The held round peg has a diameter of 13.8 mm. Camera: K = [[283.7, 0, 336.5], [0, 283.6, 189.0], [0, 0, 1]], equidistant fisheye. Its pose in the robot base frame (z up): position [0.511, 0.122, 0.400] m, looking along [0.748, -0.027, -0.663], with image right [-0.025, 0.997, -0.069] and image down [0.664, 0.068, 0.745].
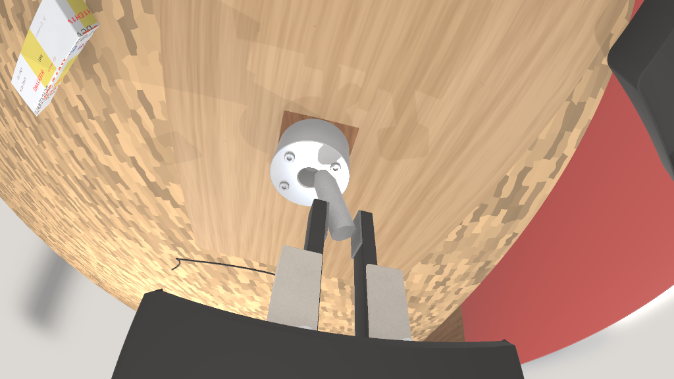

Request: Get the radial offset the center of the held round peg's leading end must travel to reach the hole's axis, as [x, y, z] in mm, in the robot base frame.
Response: [9.7, -8.5, 2.1]

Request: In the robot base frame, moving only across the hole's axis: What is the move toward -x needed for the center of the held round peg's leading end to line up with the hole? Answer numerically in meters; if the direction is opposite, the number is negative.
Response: -0.010

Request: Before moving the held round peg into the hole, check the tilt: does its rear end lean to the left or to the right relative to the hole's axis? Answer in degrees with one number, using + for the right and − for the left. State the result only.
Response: +20

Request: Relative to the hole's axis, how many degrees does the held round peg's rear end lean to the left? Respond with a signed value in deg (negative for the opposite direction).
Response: -20

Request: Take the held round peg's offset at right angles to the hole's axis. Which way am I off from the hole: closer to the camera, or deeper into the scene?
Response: Closer to the camera.

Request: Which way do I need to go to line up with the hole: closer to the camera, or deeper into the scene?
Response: Deeper into the scene.

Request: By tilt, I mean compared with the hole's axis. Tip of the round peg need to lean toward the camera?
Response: No

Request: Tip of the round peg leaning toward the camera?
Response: Yes

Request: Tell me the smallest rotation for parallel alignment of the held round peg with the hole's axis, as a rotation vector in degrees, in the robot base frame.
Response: [18, -10, 4]

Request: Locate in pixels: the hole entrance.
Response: (309, 178)

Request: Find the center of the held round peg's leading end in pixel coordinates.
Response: (321, 174)

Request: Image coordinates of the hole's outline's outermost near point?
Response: (311, 168)

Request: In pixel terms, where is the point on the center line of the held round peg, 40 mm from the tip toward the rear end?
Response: (341, 226)

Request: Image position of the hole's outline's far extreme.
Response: (308, 187)

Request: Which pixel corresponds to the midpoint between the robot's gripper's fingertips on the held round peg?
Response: (340, 214)

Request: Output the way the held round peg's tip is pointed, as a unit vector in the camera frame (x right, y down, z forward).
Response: [-0.29, -0.72, 0.62]

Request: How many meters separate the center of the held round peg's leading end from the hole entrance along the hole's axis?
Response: 0.009 m

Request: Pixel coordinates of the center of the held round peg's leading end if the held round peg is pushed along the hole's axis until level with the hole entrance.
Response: (322, 166)

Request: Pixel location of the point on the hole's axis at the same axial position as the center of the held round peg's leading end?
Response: (308, 186)
